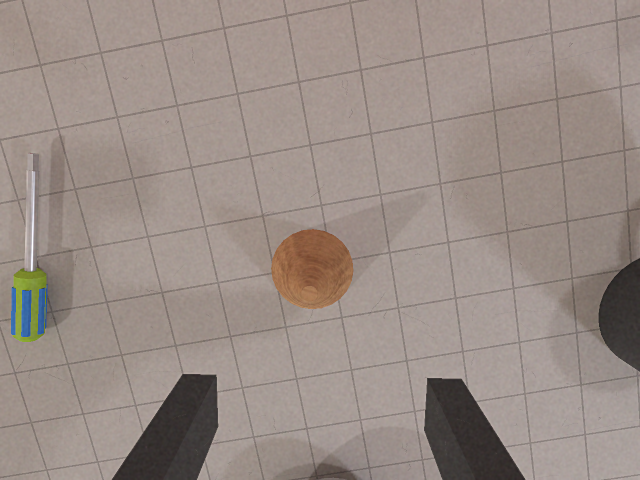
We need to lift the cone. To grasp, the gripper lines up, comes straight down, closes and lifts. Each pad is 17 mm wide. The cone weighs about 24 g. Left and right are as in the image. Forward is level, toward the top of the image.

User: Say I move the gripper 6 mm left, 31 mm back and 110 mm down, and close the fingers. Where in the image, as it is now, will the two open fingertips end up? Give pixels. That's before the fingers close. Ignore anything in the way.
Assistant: (256, 344) and (366, 345)

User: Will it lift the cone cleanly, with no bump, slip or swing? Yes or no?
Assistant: No

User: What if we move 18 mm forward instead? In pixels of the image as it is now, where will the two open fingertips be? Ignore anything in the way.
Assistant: (216, 343) and (426, 346)

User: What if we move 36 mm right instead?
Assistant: (336, 398) and (542, 401)

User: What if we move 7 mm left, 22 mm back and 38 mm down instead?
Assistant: (226, 397) and (382, 399)

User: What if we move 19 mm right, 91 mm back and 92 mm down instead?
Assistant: (300, 460) and (413, 462)

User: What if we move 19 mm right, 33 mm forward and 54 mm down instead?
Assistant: (292, 253) and (442, 255)

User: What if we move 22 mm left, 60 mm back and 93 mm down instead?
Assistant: (224, 408) and (339, 410)

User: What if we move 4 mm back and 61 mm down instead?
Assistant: (252, 331) and (392, 334)
